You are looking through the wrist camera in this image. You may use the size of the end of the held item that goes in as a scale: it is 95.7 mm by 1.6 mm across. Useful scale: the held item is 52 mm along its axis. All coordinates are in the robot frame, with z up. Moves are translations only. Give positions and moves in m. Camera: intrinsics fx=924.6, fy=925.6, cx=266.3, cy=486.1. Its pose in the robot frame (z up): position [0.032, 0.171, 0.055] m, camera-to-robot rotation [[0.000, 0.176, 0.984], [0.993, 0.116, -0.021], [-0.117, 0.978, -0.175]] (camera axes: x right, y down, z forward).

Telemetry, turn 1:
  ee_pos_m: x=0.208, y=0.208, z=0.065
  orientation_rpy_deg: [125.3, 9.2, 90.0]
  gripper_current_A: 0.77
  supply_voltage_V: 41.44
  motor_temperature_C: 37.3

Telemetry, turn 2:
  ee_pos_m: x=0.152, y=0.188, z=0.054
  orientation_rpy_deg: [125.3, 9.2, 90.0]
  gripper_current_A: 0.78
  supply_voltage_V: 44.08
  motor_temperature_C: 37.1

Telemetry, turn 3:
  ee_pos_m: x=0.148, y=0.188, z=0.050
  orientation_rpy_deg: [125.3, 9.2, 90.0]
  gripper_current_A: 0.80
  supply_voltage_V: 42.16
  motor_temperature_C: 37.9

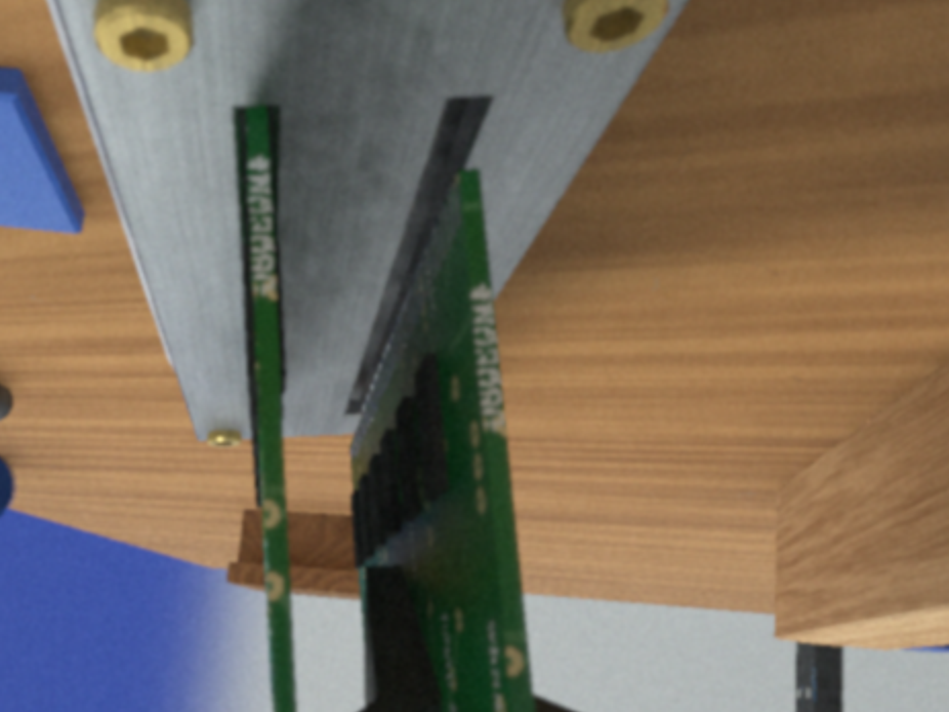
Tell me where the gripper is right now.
x=0.148, y=0.188, z=0.050
